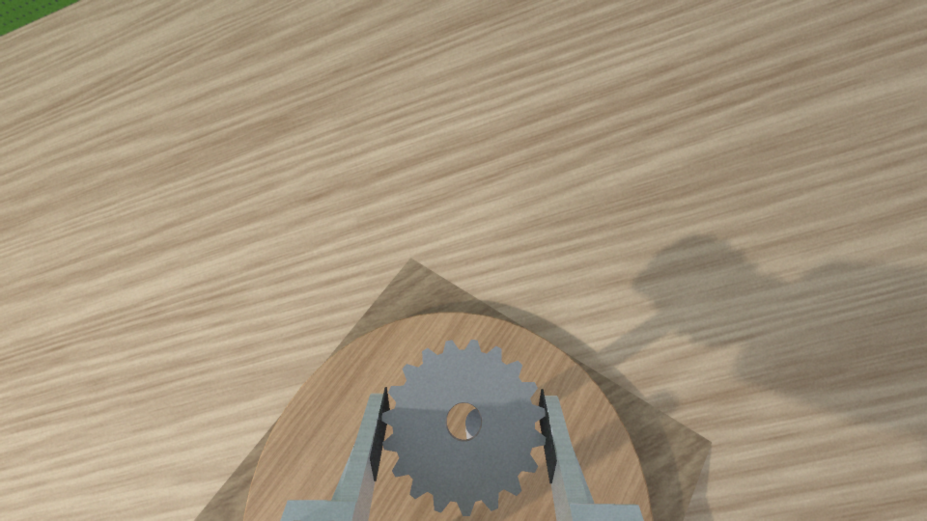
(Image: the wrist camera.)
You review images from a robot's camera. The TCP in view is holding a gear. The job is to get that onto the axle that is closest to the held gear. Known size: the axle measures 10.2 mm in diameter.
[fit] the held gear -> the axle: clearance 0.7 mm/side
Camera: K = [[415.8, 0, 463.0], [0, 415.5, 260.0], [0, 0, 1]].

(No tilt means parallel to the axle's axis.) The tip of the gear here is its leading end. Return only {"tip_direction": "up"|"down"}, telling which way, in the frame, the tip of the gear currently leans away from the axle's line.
{"tip_direction": "up"}
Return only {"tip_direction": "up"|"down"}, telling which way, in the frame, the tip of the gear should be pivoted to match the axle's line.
{"tip_direction": "down"}
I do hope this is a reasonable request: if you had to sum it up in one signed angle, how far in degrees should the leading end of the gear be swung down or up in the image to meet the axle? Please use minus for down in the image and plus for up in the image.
-8°
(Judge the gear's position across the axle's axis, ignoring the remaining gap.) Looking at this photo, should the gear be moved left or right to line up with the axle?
It should be moved right.
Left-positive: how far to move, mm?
-6 mm
